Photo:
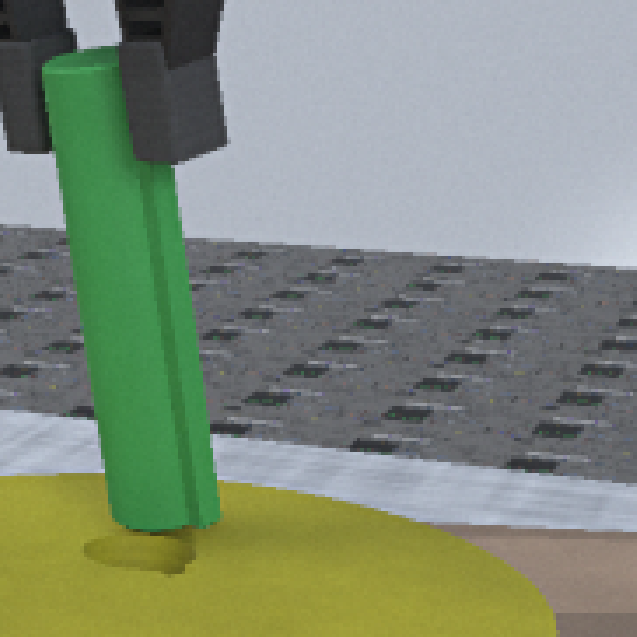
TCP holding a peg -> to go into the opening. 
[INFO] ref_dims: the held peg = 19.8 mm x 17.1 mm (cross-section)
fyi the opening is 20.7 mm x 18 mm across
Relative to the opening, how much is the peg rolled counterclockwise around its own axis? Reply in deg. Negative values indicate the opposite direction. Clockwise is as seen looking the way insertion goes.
9
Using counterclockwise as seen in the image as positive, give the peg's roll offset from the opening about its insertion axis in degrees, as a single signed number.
9
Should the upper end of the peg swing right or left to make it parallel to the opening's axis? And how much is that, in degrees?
9° right
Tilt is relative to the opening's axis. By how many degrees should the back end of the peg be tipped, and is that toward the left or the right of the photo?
9°, toward the right.
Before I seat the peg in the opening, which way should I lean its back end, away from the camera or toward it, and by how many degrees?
Away from the camera, by 7 degrees.
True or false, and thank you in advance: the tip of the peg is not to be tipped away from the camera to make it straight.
True
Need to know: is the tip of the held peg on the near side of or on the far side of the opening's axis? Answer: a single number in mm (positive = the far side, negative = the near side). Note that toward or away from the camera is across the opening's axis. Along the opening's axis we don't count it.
12
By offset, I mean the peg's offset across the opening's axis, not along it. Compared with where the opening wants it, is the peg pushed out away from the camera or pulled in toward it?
Pushed out
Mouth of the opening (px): x=140, y=551
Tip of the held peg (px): x=163, y=511
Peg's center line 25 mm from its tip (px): x=142, y=368
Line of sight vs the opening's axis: 72°
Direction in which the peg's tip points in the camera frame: [0.19, 0.94, 0.29]
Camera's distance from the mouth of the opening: 30.9 cm
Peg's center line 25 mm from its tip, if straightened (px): x=167, y=362
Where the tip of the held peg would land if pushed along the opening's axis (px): x=163, y=528
